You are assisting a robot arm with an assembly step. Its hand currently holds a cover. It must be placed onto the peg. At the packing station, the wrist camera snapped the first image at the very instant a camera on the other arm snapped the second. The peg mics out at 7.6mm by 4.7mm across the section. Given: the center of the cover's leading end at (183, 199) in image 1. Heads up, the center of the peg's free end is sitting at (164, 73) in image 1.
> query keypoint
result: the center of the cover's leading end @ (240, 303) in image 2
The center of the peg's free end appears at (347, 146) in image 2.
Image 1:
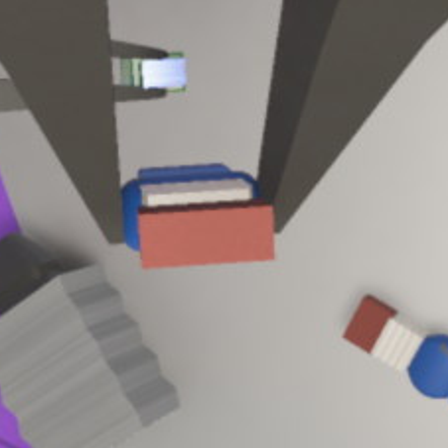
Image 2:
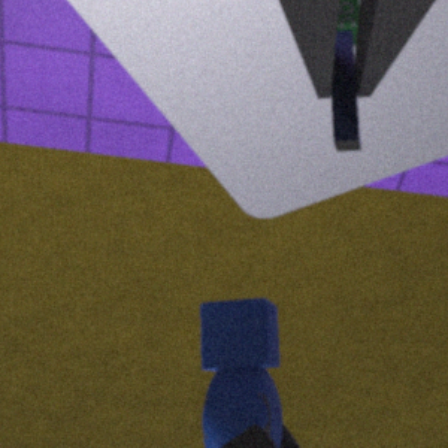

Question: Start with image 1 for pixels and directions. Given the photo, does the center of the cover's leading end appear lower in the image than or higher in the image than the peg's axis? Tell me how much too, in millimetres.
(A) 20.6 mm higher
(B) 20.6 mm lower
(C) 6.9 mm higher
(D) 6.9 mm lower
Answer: B

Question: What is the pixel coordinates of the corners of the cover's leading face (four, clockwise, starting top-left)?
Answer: (137, 168), (224, 162), (228, 231), (141, 237)

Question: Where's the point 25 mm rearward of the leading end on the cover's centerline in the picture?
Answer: (193, 215)

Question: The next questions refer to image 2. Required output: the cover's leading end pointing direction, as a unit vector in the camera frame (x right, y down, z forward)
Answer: [-0.07, -0.93, 0.36]

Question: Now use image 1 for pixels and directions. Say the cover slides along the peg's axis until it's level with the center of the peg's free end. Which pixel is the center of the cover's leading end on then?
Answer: (171, 184)

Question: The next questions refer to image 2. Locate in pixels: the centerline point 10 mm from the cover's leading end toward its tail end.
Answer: (242, 364)

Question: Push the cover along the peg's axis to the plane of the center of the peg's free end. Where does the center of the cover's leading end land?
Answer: (237, 154)

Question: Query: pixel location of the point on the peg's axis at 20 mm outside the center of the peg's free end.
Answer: (355, 256)

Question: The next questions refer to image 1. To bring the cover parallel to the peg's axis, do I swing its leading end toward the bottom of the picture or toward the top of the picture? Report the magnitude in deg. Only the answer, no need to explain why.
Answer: 1° up

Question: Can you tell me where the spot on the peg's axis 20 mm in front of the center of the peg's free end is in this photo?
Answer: (171, 72)
